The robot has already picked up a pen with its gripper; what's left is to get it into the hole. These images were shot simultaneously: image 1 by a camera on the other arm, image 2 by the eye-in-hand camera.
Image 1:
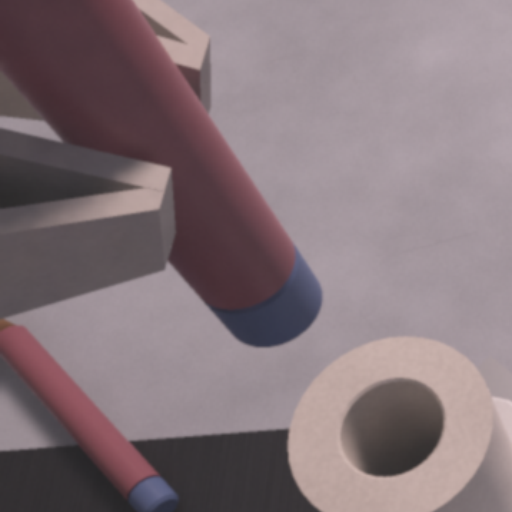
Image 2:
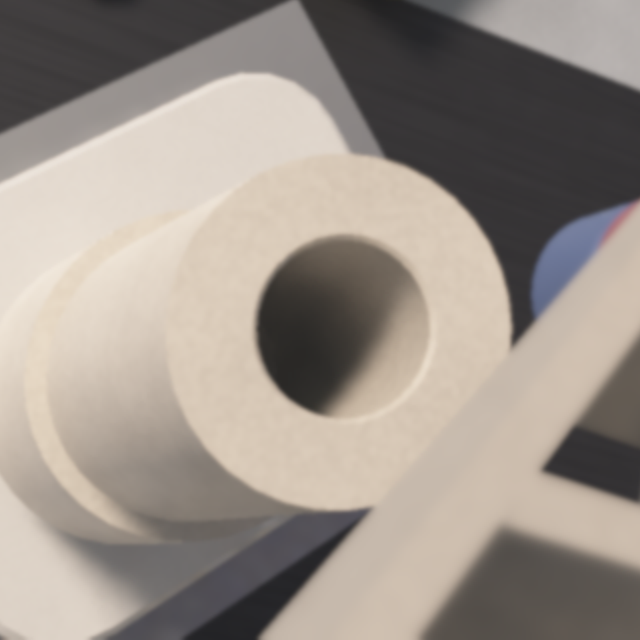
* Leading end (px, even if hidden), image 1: [277, 308]
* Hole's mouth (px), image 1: [391, 427]
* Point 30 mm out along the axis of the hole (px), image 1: [331, 339]
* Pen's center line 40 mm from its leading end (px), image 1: [101, 78]
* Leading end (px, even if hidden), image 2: [600, 297]
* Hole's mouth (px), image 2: [347, 327]
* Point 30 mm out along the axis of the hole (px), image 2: [493, 283]
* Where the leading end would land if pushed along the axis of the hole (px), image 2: [367, 357]
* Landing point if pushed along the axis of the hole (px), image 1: [377, 443]

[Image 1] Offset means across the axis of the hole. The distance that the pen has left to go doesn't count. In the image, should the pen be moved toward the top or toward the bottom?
Top

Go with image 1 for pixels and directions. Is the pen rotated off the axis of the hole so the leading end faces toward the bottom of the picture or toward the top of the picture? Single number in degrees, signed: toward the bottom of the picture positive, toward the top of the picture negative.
0
